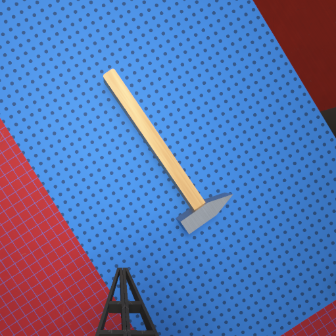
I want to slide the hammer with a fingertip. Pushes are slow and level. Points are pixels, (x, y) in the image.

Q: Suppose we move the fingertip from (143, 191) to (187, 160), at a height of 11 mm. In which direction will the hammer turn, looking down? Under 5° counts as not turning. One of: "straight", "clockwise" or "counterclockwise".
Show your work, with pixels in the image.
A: In the image, it goes mostly right.
The center of mass is at (193, 201).
The push's line passes above the center of mass.
Pushing right, above the center of mass, turns it clockwise.
Answer: clockwise
